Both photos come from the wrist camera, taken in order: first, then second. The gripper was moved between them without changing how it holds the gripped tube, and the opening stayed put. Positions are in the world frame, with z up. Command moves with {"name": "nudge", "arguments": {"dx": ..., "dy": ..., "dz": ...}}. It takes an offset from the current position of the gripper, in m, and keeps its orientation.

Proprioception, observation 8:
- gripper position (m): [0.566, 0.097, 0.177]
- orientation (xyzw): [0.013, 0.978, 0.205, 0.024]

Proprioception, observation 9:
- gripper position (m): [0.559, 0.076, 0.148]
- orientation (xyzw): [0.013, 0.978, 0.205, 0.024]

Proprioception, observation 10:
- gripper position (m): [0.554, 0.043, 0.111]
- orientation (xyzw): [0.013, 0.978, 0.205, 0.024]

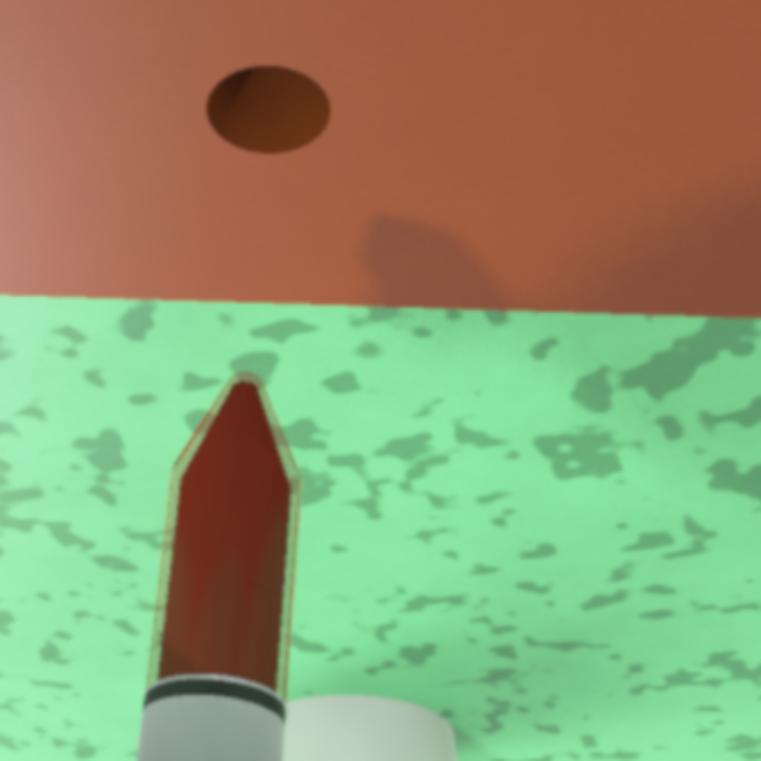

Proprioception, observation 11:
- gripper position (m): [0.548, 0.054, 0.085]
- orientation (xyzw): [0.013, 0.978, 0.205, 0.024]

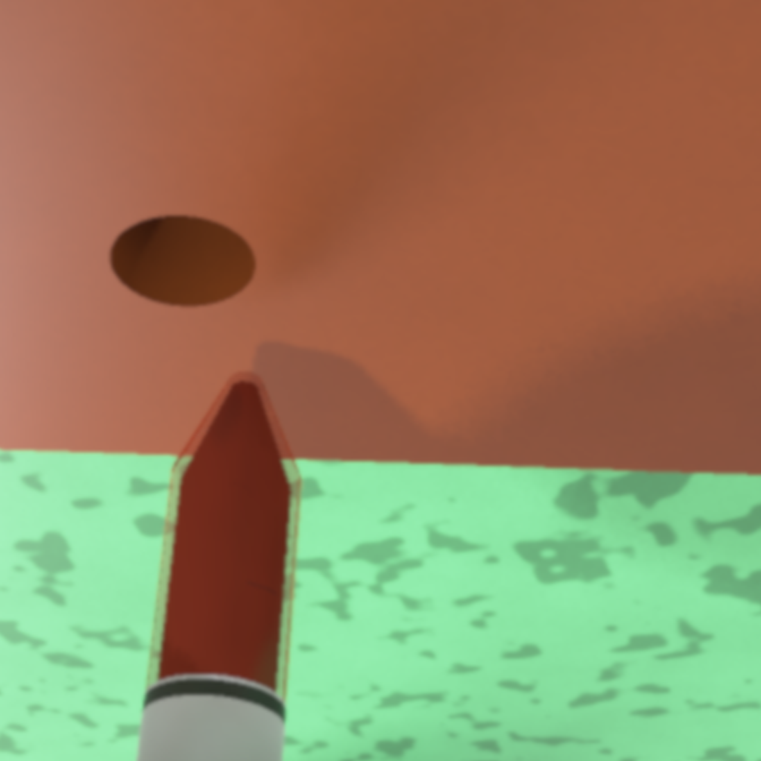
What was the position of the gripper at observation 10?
[0.554, 0.043, 0.111]
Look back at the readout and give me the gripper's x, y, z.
[0.548, 0.054, 0.085]
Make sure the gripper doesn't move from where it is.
{"name": "nudge", "arguments": {"dx": 0.000, "dy": 0.000, "dz": 0.000}}
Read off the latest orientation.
[0.013, 0.978, 0.205, 0.024]
